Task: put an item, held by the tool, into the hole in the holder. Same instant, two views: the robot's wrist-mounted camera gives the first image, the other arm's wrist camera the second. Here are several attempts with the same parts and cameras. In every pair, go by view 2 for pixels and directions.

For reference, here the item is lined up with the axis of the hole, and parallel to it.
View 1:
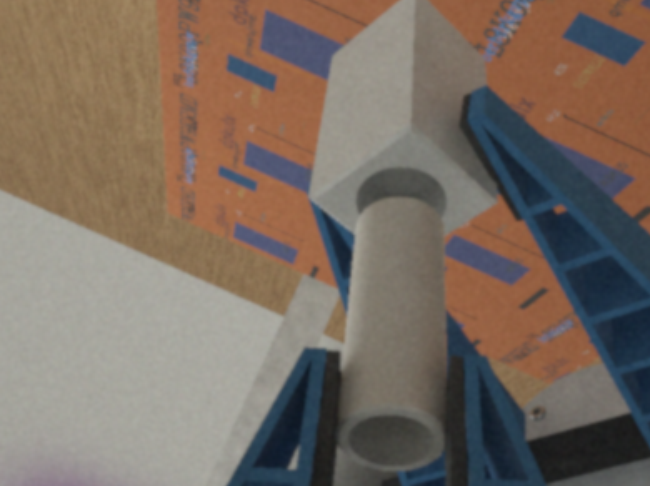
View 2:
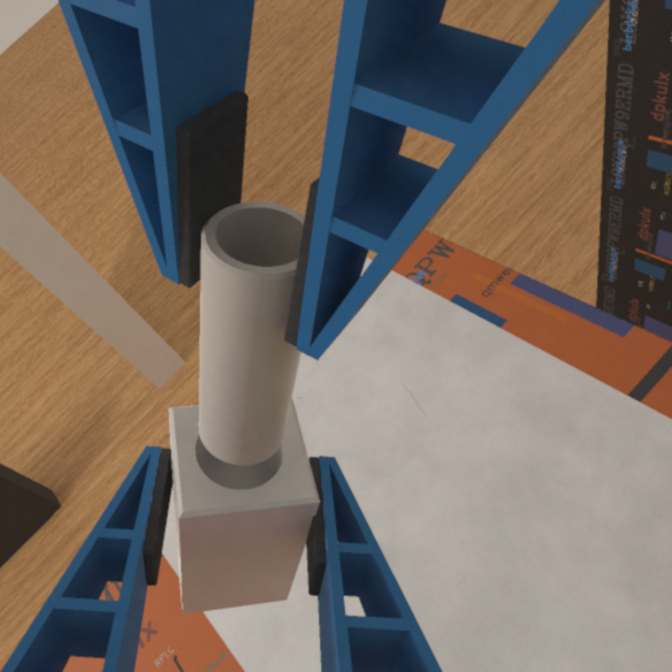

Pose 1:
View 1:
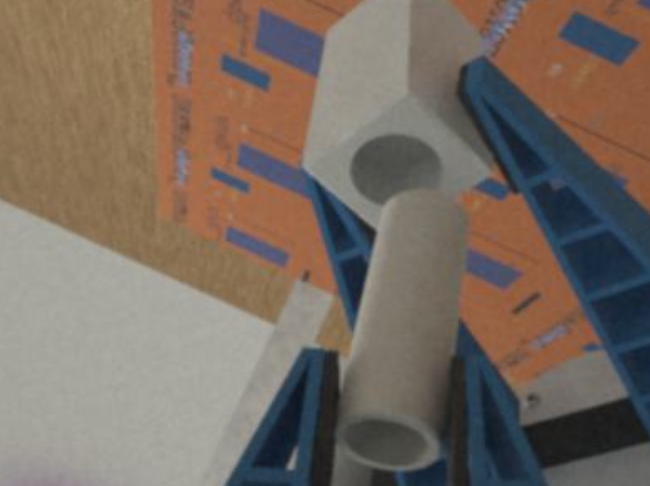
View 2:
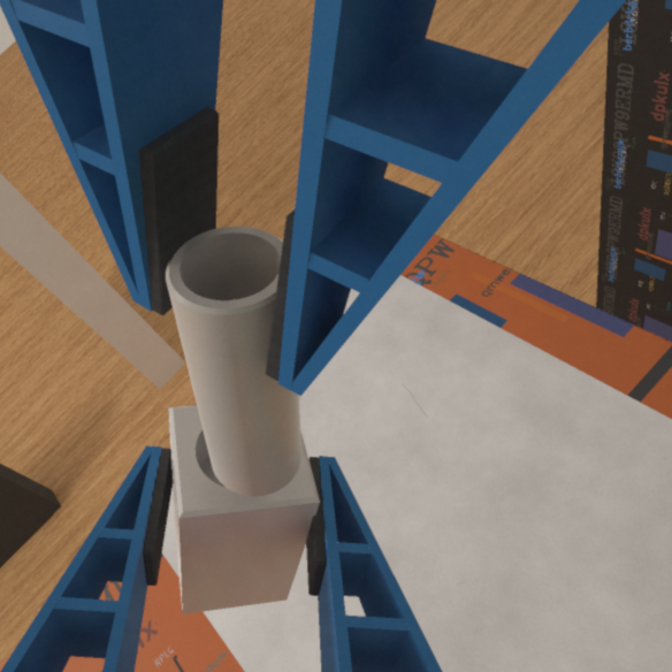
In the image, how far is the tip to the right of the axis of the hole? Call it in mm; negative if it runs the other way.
3.4
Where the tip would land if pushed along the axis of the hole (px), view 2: (252, 480)
